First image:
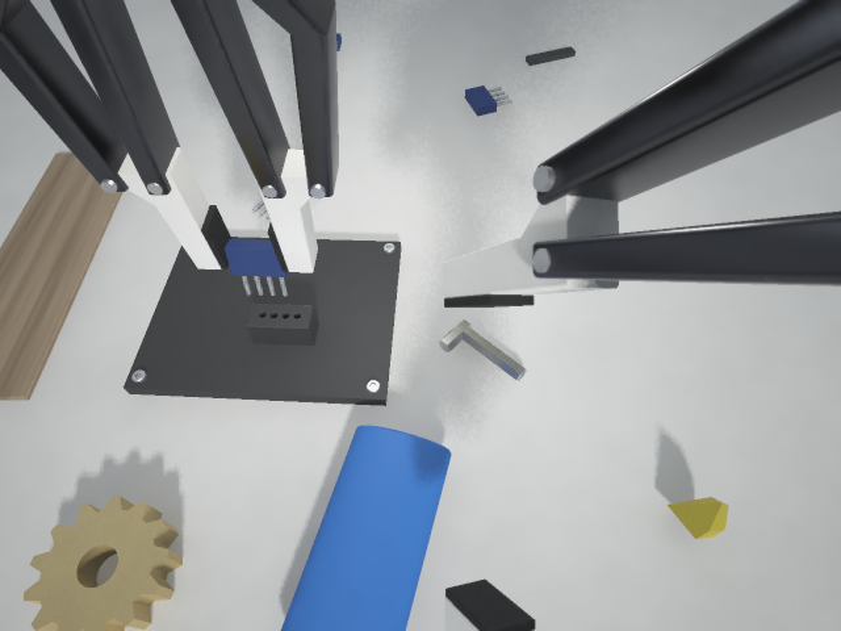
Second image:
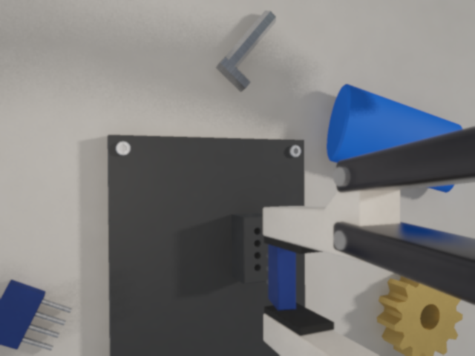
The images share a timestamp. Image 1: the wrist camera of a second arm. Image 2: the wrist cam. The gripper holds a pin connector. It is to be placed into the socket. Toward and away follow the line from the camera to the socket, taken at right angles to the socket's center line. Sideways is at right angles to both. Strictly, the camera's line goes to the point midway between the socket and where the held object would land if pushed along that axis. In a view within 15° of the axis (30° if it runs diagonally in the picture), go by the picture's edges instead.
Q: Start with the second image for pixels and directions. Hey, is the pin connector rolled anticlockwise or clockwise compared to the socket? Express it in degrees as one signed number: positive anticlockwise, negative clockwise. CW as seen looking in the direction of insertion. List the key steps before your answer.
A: Across its leading end, its midline runs from (268, 239) to (268, 283)
Matched to the socket, that would run from (268, 239) to (268, 283)
So it's rolled about 0°
Answer: 0
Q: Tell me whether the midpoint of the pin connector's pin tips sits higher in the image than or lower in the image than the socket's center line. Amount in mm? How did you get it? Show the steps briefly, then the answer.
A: Leading end at (268, 261), socket at (257, 249)
Gap along the axis ≈ 13.3 mm
Pushed straight in, it lands at (254, 255)
Its miss has a component of 6.8 px toward the bottom of the picture
Scale that way ≈ 2.43 px/mm
Offset = 6.8 / 2.43 = 2.8 mm
Answer: 2.8 mm lower
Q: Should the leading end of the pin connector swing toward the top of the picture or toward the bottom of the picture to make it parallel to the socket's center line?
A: down
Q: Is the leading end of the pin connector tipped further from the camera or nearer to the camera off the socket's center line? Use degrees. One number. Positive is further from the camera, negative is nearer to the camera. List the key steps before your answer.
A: Leading end at (268, 261)
20 mm back along its center line: (282, 274)
If it were straight, that would be at (294, 273)
The difference has a component of 9.6 px nearer to the camera
At about 2.56 px/mm, that's 9.6 / 2.56 = 3.8 mm
Its tail end leans asin(3.8 / 20) = 11° that way, so its leading end points further from the camera
Answer: 11
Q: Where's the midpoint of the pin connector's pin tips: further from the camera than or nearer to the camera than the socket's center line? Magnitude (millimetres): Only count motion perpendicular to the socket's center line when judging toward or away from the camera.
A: 0.1 mm nearer
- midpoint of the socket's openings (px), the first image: (279, 315)
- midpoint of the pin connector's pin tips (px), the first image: (267, 294)
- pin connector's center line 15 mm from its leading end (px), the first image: (259, 264)
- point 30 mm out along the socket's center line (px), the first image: (261, 270)
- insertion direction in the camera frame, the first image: [0.03, 0.56, 0.83]
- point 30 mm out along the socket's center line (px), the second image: (292, 263)
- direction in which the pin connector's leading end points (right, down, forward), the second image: [-0.17, -0.01, 0.99]
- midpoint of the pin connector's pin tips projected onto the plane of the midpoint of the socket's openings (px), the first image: (274, 312)
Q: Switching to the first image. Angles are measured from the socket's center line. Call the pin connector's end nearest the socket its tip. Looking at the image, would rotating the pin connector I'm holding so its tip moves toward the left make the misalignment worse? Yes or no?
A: Yes
